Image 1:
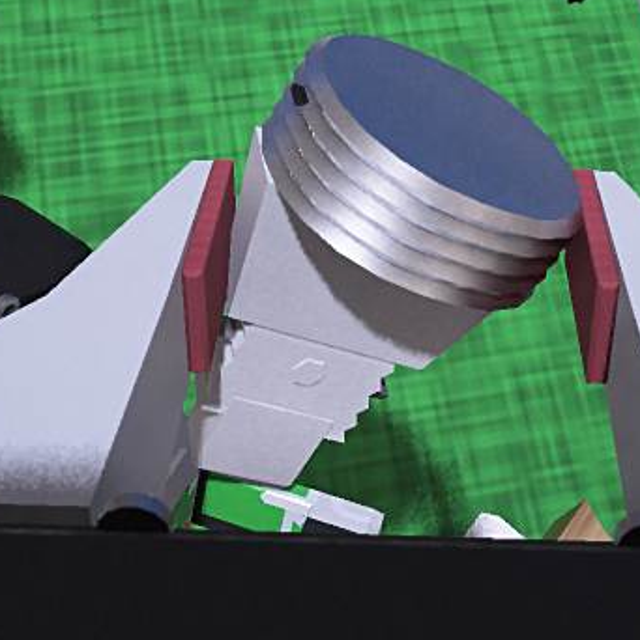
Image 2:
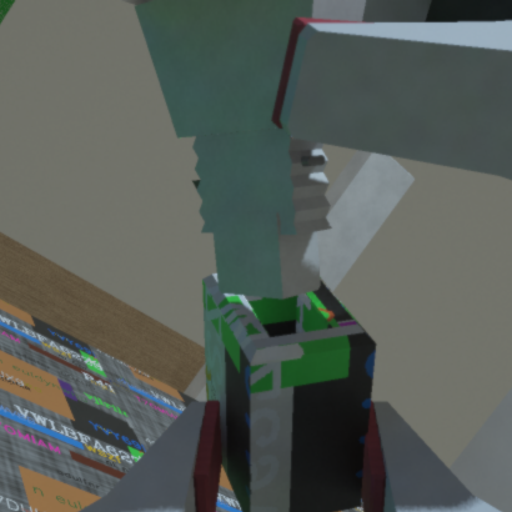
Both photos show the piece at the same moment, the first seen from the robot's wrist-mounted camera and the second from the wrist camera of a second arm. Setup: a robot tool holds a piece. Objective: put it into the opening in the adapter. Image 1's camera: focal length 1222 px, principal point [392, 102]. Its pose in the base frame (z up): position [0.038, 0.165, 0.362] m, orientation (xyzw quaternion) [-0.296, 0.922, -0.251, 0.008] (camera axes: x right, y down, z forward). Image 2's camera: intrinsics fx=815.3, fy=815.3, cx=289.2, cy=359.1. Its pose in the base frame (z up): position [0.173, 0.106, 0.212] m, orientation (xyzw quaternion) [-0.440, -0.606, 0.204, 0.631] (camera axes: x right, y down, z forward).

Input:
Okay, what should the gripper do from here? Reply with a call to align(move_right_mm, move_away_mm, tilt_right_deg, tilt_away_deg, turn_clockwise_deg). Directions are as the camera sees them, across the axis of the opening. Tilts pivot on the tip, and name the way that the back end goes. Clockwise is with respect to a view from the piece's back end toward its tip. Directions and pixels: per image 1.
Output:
align(2.1, -4.1, -18, 4, 28)
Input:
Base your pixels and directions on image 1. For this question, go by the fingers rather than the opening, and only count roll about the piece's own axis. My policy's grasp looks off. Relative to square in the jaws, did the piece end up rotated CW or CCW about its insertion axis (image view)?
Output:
CCW
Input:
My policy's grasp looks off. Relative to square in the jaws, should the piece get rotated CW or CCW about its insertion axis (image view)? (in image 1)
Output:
CW
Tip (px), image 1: [236, 453]
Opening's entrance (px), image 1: [242, 509]
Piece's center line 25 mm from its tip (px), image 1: [330, 310]
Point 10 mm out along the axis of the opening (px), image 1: [256, 444]
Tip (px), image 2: [269, 291]
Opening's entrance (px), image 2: [285, 309]
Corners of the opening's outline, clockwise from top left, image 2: [242, 292], [297, 284], [330, 327], [270, 336]
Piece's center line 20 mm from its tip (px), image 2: [258, 153]
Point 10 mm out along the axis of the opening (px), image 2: [286, 250]
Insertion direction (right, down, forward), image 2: [-0.02, 0.85, 0.53]
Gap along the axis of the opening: 5.0 mm
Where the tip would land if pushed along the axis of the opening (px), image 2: [268, 320]
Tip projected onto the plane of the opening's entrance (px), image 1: [230, 485]
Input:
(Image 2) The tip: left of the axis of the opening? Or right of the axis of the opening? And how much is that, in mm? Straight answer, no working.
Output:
2.5 mm left
